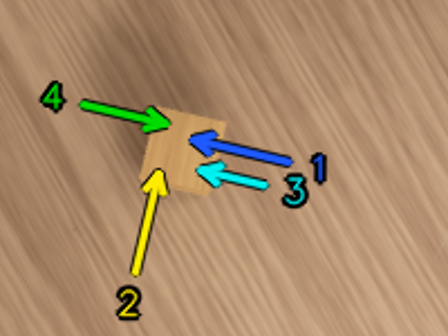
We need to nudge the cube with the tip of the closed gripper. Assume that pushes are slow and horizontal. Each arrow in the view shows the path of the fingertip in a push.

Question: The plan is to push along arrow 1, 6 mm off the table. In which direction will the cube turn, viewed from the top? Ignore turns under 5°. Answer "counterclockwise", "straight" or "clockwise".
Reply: counterclockwise

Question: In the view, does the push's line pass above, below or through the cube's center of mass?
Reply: Above it

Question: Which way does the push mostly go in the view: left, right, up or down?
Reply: left

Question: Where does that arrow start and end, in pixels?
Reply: From (288, 162) to (193, 139)
